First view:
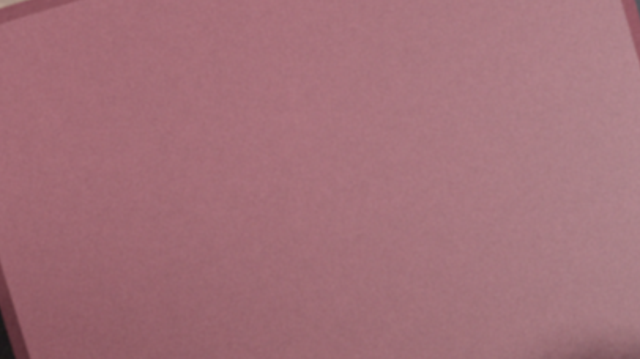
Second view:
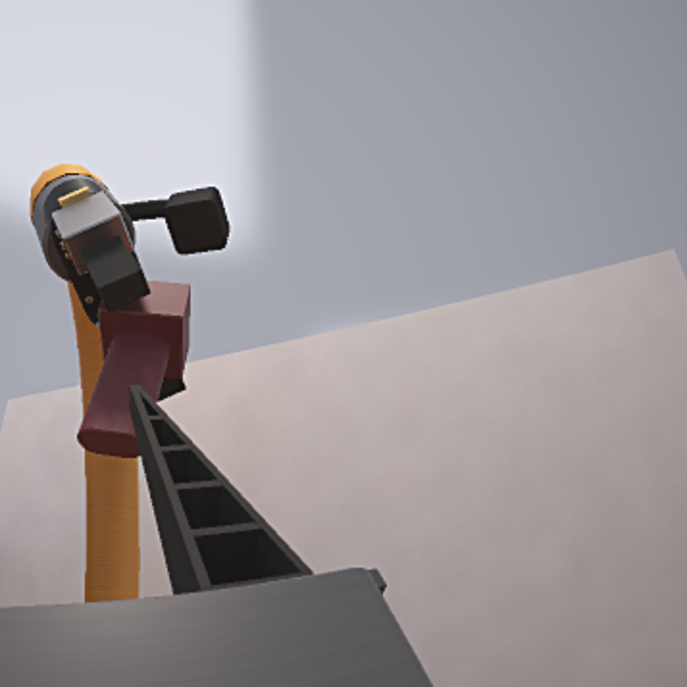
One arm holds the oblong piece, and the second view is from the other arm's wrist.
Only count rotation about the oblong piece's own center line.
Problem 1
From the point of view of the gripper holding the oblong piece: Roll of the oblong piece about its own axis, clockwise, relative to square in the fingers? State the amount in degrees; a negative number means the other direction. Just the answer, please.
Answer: -17
